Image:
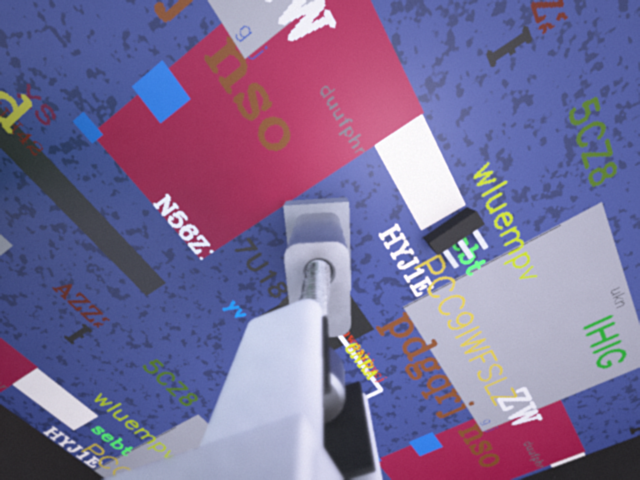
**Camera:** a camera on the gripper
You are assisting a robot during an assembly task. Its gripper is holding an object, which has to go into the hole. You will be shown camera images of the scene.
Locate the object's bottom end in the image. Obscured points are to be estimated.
(318,270)
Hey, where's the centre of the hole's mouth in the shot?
(319,273)
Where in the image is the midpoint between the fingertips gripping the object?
(310,362)
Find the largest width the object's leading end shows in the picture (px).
24 px
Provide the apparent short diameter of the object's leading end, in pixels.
21 px
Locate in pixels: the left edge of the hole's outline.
(305,273)
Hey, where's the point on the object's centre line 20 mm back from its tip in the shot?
(315,293)
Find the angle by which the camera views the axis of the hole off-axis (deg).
26 degrees
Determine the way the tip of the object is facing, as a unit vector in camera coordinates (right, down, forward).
[0.07, -0.37, 0.93]
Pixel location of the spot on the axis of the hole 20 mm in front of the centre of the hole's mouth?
(319,294)
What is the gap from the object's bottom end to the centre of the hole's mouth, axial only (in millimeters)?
0.6 mm
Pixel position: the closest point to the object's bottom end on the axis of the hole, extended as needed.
(319,273)
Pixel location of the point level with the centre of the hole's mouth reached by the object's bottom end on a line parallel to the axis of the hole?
(318,270)
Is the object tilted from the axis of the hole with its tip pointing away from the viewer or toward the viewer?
toward
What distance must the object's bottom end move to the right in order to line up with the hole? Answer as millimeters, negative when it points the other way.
0.4
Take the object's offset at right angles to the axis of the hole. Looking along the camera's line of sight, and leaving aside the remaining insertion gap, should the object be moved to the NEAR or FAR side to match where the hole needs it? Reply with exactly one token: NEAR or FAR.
FAR
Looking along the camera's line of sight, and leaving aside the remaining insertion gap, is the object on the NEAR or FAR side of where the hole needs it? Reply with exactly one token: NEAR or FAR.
NEAR
